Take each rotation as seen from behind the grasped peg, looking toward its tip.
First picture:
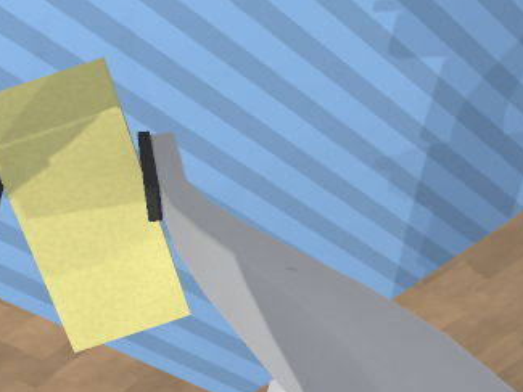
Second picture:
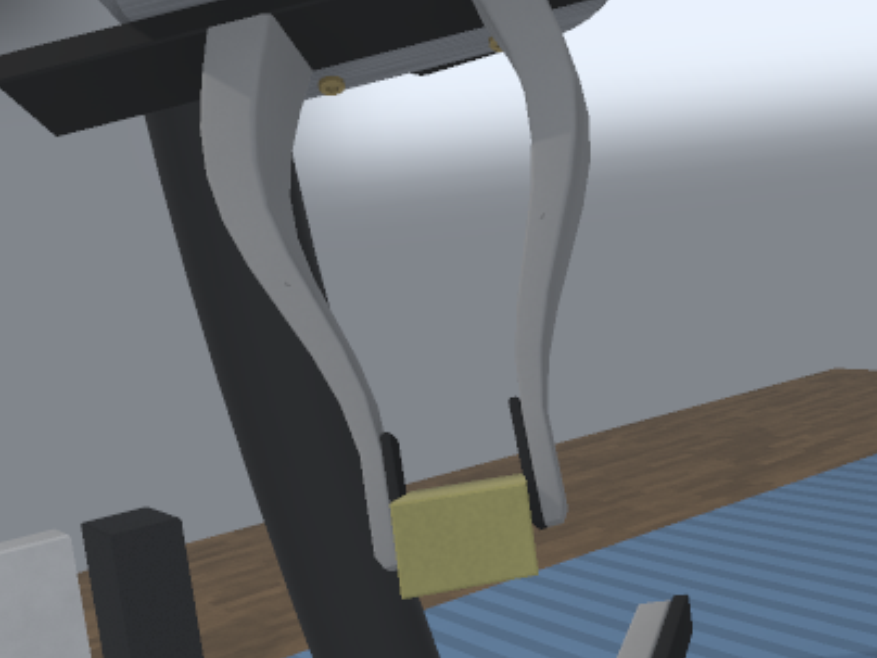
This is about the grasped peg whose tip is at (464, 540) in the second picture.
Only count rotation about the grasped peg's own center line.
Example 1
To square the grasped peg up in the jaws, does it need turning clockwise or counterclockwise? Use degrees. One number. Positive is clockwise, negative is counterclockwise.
7
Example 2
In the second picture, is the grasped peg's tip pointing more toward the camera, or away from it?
Toward
